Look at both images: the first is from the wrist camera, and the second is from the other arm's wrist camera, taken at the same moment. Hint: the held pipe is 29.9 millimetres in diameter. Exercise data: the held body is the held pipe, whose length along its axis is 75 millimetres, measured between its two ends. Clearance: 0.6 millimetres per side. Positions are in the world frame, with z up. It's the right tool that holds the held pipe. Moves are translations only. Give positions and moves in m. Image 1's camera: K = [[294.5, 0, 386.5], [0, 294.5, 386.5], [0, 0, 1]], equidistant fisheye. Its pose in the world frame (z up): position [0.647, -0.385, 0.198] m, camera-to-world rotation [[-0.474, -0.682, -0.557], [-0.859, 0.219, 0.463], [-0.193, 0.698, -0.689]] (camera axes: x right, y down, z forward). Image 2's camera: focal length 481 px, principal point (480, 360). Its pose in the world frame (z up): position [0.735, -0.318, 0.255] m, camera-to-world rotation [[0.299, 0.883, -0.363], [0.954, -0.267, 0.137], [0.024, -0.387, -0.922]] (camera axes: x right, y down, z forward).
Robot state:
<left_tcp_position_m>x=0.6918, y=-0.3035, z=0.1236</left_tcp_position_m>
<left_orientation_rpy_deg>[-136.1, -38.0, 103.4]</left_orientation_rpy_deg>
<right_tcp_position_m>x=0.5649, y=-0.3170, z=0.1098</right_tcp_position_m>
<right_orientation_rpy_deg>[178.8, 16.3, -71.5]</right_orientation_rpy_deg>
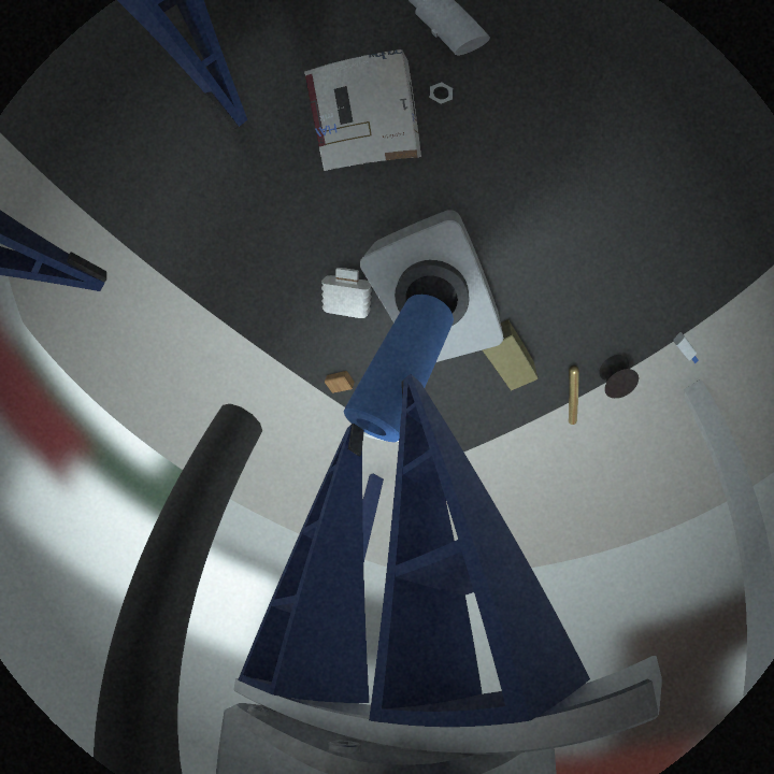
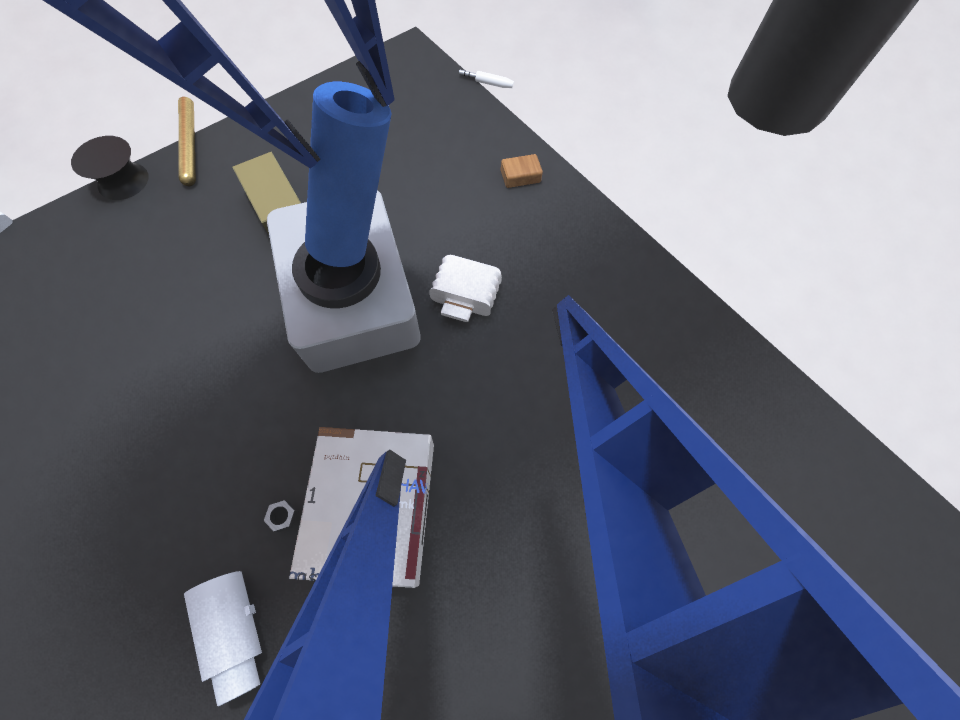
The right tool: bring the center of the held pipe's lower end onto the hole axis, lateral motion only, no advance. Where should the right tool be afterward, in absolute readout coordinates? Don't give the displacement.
x=0.5697, y=-0.3202, z=0.1098
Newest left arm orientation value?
[-136.1, -38.0, 103.4]
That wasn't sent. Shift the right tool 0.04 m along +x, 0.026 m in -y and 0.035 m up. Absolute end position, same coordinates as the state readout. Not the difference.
x=0.6049, y=-0.3430, z=0.1448
